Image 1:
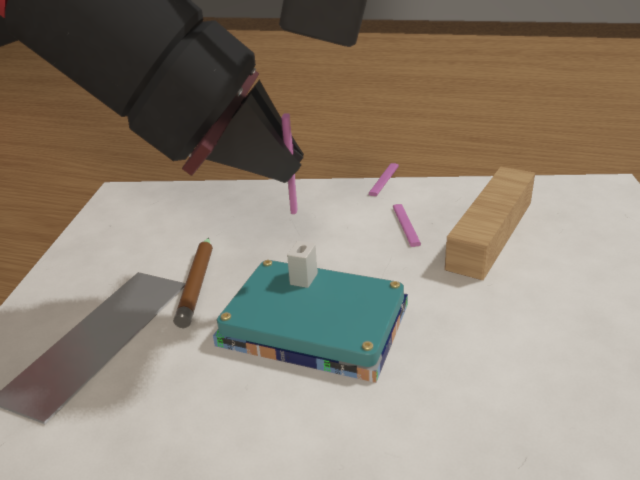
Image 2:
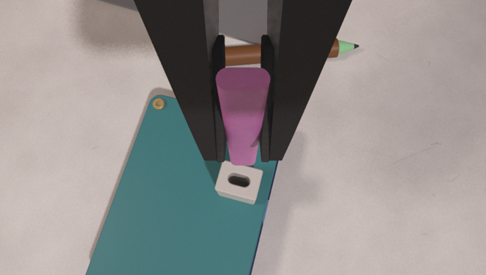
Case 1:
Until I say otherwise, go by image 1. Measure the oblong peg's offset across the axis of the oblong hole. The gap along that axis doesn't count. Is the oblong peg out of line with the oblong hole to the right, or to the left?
left
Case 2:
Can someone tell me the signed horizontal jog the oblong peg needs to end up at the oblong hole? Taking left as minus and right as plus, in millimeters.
+2.3 mm
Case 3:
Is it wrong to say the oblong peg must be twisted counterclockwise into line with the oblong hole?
Yes
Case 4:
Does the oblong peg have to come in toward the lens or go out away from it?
in
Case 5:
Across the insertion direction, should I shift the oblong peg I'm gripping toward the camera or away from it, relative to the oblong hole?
I should shift it toward the camera.
